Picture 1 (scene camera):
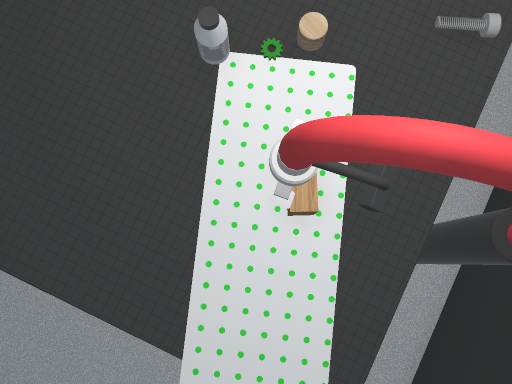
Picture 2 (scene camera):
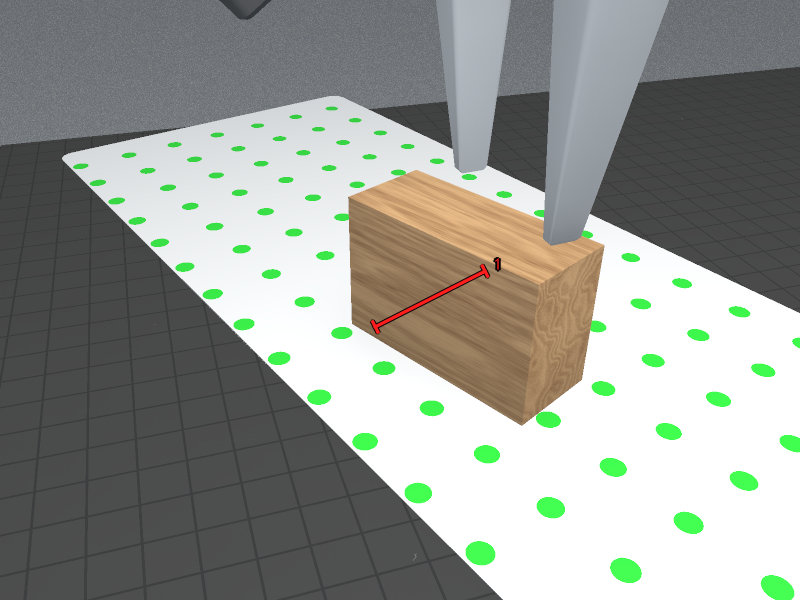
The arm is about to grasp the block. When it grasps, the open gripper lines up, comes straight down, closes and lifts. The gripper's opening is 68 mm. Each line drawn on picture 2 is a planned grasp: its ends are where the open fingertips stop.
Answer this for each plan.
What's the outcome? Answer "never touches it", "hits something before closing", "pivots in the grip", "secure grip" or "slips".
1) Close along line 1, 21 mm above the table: secure grip
